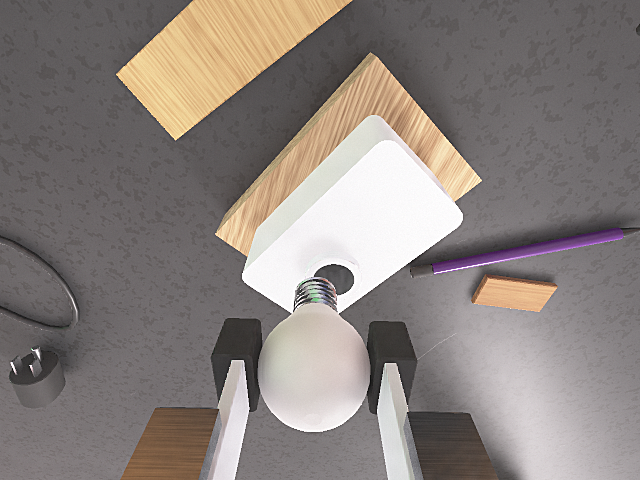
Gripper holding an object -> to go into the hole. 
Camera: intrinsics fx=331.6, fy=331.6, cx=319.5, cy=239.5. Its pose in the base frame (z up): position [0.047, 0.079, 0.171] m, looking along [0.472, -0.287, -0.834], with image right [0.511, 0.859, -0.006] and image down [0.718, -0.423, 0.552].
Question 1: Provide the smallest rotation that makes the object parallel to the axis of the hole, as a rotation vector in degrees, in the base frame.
[3, 5, 0]
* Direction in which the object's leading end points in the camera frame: [0.00, -0.46, 0.89]
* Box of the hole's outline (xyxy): [312, 264, 354, 295]
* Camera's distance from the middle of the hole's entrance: 14.2 cm
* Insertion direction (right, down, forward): [0.01, -0.55, 0.83]
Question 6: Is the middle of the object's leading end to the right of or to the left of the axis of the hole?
Left
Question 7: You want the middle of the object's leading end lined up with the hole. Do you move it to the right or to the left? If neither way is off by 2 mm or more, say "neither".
Right
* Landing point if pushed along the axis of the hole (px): (316, 278)
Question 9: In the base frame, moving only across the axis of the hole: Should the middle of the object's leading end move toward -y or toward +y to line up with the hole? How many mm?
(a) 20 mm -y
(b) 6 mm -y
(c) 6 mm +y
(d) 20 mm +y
c
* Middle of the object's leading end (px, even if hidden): (315, 293)
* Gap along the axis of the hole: 9 mm
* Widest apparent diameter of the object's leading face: 38 px
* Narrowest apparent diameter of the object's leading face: 31 px
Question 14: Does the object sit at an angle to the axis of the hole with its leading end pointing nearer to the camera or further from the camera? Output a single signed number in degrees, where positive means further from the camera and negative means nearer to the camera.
6
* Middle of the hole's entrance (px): (333, 280)
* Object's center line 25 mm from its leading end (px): (314, 338)
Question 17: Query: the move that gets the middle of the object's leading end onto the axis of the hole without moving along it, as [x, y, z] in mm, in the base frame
[4.7, 5.8, 0.0]
